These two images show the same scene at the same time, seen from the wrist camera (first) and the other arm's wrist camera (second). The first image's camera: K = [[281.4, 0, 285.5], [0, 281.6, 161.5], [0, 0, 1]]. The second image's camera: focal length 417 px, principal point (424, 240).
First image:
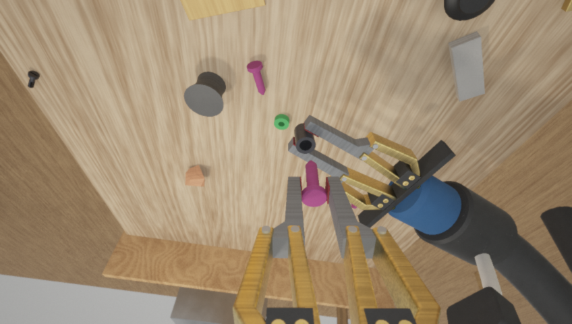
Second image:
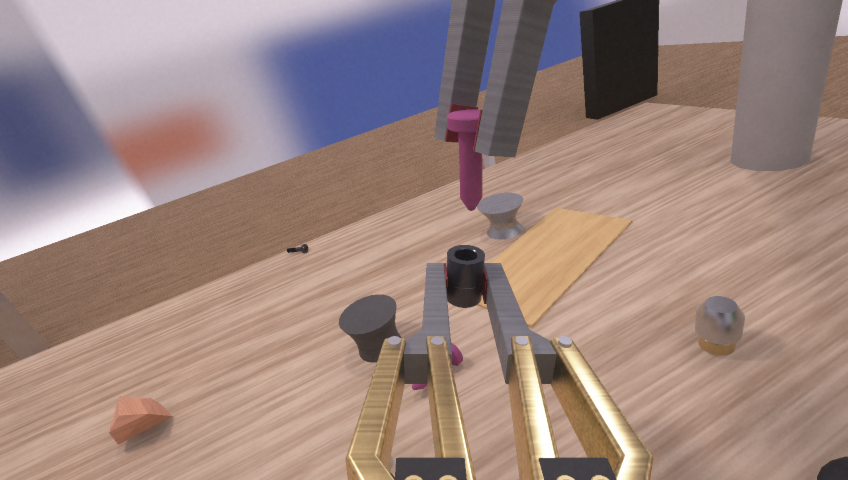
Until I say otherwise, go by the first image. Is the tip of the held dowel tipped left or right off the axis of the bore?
right
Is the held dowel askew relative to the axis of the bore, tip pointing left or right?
right
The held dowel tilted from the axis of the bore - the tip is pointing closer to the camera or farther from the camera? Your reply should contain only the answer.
closer
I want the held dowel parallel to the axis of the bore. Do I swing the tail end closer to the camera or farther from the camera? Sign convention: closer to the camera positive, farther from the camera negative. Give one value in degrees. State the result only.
+2
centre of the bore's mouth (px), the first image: (305, 145)
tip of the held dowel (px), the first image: (310, 161)
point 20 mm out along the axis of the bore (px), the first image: (308, 159)
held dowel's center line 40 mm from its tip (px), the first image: (314, 198)
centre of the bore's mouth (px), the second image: (465, 254)
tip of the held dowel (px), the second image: (471, 209)
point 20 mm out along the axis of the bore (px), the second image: (468, 214)
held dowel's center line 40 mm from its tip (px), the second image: (470, 114)
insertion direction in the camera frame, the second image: [0.00, 0.87, 0.48]
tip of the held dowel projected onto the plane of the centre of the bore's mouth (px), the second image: (468, 255)
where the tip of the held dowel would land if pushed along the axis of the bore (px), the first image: (307, 145)
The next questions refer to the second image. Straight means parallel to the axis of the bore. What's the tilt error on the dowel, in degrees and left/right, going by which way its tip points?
4° right
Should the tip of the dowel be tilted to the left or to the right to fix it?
The tip should be tilted to the left.
